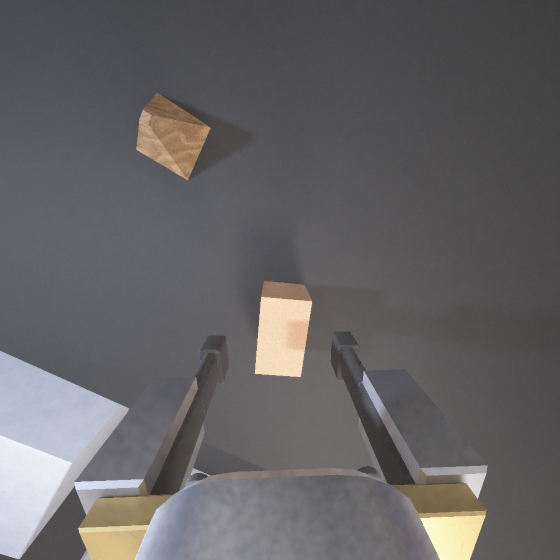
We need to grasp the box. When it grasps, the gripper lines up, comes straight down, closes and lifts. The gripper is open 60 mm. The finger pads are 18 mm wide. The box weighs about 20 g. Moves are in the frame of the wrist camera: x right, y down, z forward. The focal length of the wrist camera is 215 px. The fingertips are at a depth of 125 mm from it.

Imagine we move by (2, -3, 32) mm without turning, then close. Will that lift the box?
Yes.

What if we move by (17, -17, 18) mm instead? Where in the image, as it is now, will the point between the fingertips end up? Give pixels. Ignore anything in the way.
(305, 314)

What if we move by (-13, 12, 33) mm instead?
(261, 351)

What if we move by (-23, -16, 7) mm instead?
(242, 319)

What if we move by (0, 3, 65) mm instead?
(279, 328)

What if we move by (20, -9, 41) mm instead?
(305, 321)

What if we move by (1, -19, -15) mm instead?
(281, 321)
